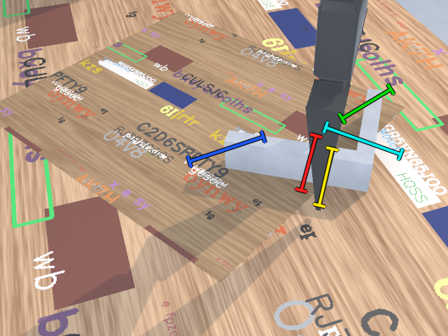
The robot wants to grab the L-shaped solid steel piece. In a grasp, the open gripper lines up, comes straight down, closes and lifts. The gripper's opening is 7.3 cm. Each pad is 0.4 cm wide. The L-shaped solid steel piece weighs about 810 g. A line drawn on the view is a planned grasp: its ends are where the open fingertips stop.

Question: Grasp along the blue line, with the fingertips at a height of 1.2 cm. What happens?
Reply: A finger catches its edge, and pushes it aside.
